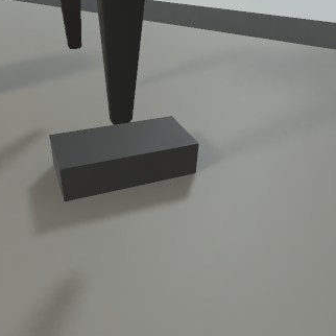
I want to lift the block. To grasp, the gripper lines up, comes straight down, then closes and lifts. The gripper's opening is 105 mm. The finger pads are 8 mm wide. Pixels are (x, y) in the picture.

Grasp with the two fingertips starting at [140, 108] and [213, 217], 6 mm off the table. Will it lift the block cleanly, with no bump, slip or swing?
Yes.
